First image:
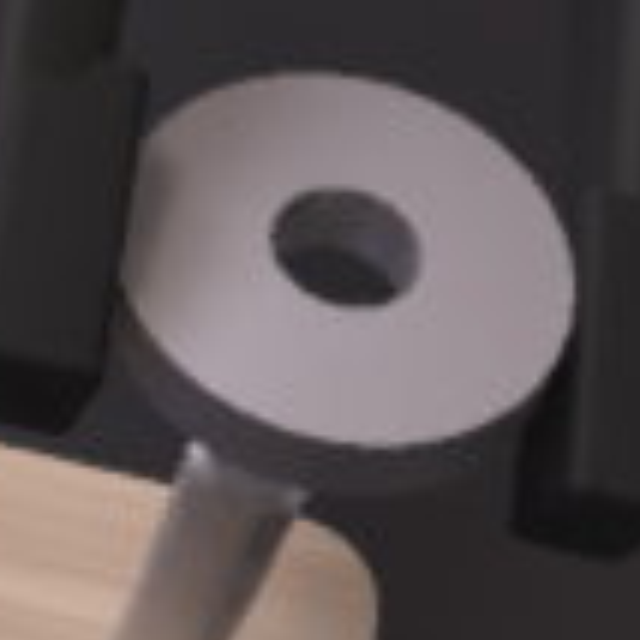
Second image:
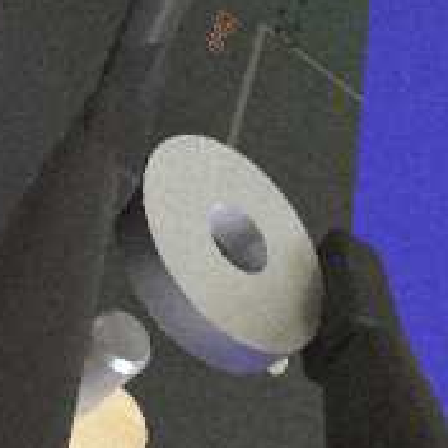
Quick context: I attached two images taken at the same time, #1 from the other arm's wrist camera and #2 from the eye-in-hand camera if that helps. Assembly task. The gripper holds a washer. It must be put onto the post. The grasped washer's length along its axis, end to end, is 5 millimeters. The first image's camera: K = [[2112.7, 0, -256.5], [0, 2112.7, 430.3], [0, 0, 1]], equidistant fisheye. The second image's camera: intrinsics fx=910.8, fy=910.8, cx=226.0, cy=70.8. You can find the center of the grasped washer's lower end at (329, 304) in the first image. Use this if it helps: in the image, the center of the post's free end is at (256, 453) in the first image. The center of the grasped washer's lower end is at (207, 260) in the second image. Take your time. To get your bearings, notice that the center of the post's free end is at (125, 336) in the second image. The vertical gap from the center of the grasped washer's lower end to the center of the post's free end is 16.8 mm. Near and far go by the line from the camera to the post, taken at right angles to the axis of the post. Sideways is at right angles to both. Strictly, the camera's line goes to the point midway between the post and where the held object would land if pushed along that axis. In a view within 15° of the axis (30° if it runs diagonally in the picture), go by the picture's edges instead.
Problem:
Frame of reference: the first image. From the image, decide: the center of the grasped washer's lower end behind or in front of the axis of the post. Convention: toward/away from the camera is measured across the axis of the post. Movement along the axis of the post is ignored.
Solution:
In front
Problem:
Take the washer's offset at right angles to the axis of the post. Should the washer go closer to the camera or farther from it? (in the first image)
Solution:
Farther
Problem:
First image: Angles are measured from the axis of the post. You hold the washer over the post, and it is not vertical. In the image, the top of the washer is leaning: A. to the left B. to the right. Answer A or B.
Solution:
A
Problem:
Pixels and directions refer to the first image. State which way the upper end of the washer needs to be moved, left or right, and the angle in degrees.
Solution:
Right, 5 degrees
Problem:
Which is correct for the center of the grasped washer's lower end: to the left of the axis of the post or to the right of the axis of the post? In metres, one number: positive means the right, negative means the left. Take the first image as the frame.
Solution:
+0.0004
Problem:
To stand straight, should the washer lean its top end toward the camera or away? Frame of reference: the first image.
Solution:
away
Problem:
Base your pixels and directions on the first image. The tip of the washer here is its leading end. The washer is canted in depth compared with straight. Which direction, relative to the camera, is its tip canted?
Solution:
Away from the camera
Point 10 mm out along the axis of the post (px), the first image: (297, 361)
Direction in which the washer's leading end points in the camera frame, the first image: [0.04, 0.56, 0.83]
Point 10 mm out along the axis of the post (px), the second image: (172, 296)
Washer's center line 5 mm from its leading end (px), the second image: (236, 238)
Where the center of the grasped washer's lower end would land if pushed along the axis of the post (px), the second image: (126, 331)
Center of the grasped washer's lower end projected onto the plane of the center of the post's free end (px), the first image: (257, 464)
